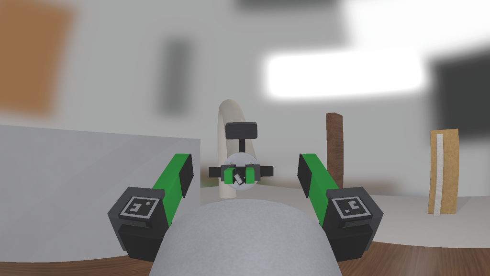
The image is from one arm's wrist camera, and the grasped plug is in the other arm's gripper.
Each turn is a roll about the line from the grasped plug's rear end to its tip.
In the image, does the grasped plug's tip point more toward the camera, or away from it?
Toward

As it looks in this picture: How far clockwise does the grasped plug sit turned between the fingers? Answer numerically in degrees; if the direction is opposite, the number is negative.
-30.1

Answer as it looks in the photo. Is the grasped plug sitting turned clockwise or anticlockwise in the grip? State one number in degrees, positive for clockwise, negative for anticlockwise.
-30.1

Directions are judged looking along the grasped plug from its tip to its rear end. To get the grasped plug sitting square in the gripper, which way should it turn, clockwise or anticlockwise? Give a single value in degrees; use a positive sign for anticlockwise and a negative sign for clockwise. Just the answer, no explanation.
-30.1
